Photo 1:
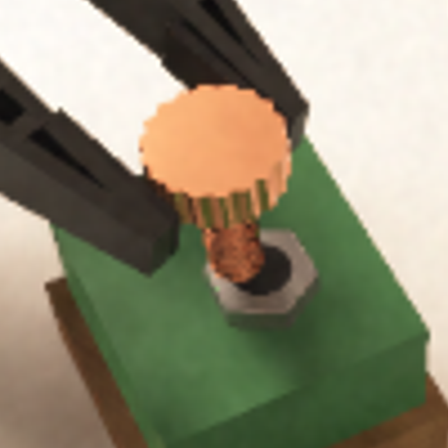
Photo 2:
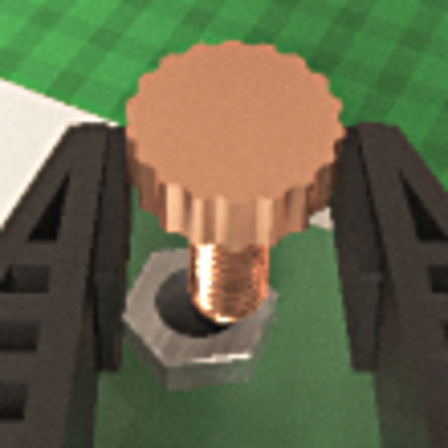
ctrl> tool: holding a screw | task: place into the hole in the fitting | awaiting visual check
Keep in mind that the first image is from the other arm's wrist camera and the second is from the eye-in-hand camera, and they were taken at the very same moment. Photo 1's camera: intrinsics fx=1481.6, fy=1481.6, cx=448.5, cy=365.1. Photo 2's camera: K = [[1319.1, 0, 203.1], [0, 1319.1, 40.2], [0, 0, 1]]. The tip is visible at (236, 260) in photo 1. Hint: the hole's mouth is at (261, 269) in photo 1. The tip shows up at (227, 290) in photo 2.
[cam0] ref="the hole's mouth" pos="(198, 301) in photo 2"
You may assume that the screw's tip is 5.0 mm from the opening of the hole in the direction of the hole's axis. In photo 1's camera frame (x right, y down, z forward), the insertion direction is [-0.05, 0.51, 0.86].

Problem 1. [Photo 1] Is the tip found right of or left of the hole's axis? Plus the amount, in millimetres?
4.1 mm left
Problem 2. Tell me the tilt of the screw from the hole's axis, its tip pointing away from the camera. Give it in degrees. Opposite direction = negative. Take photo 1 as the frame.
-1.6
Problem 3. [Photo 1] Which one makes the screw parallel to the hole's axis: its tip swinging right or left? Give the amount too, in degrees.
2.1° left
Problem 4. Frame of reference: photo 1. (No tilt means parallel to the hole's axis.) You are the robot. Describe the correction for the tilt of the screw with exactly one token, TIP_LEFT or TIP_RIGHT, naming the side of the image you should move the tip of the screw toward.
TIP_LEFT
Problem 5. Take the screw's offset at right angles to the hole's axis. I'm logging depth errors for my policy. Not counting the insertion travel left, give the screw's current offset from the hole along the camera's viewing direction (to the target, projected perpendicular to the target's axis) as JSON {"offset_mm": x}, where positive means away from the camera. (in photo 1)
{"offset_mm": -0.9}
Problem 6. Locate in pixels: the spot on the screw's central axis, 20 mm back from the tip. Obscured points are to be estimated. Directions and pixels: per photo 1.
(223, 191)
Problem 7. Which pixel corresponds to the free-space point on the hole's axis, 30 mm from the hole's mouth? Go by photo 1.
(249, 167)
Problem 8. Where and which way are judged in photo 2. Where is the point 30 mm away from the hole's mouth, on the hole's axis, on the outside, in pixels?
(198, 144)
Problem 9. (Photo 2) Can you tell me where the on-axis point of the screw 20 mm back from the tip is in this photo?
(231, 192)
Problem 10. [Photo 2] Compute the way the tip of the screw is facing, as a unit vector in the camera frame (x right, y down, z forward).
[-0.01, 0.71, 0.71]
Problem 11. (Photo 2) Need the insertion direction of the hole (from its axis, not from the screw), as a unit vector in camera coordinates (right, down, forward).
[0.00, 0.74, 0.68]
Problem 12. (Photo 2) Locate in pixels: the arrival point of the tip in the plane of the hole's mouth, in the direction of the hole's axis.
(227, 313)
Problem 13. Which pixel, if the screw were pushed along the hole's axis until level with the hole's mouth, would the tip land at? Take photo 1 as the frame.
(238, 276)
